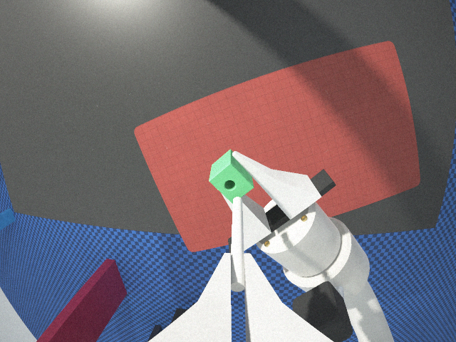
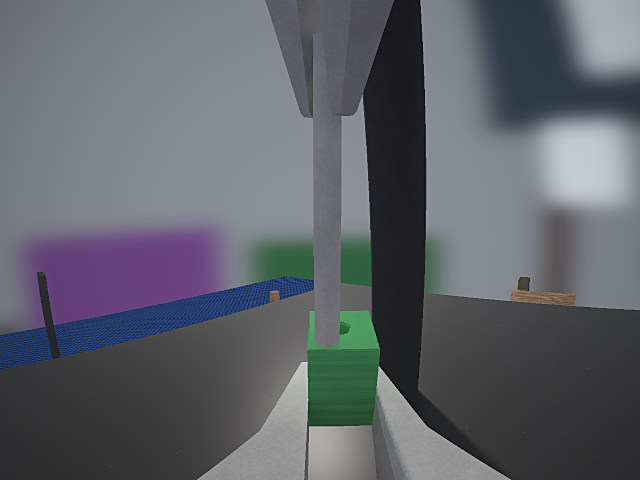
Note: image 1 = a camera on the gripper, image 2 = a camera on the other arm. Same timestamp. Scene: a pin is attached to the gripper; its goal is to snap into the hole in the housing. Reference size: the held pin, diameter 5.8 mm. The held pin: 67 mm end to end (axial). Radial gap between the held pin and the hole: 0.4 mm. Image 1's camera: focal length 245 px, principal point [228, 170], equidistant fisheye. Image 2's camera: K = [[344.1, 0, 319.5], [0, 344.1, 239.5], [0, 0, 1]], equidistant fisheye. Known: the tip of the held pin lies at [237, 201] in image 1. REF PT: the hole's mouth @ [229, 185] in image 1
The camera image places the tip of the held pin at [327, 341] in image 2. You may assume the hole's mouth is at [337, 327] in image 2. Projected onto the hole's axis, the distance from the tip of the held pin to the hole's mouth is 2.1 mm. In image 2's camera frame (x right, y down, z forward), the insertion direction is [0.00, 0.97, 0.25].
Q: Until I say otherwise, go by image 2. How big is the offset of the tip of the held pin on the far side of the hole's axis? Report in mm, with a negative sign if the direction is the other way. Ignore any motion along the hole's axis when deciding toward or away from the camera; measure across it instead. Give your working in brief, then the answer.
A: Image 2: leading end at [327, 341], hole at [337, 327]
Image 1: leading end at [237, 201], hole at [229, 185]
Let g be the gap along the axis, d the offset away from image 2's camera, and s the offset to the right in image 2
s ≈ -2.4 mm
In image 2 it looks -3.1 mm out along the axis: 0.88 g + 0.48 d + 0.01 s = -3.1
In image 1 it looks 9.4 mm out along the axis: 0.46 g - 0.68 d - 0.57 s = 9.4
Solving: g = 2.2 mm, d = -10.4 mm
=> -10.4
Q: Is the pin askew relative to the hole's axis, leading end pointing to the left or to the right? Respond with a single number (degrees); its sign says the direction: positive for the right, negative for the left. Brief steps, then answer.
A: Leading end at [327, 341]
50 mm back along its center line: [327, 115]
If it were straight, that would be at [328, 114]
The difference has a component of 1.3 px to the left
At about 4.97 px/mm, that's 1.3 / 4.97 = 0.3 mm
Its rear end leans asin(0.3 / 50) = 0° that way
=> 0
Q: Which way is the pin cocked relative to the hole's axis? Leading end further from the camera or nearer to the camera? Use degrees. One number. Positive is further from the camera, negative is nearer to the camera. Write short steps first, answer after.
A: Leading end at [327, 341]
50 mm back along its center line: [327, 115]
If it were straight, that would be at [328, 114]
The difference has a component of 0.9 px further from the camera
At about 0.56 px/mm, that's 0.9 / 0.56 = 1.6 mm
Its rear end leans asin(1.6 / 50) = 2° that way, so its leading end points nearer to the camera
=> -2
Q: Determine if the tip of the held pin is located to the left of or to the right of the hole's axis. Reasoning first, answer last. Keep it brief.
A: Leading end at [327, 341], hole at [337, 327]
Gap along the axis ≈ 2.1 mm
Pushed straight in, it lands at [326, 348]
Its miss has a component of 9.8 px to the left
Scale that way ≈ 4.02 px/mm
Offset = 9.8 / 4.02 = 2.4 mm
=> Left
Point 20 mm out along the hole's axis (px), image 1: [229, 202]
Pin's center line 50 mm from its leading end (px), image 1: [237, 257]
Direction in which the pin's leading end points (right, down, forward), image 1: [0.03, -0.38, 0.92]
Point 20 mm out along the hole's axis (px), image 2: [338, 255]
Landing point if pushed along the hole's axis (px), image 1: [237, 199]
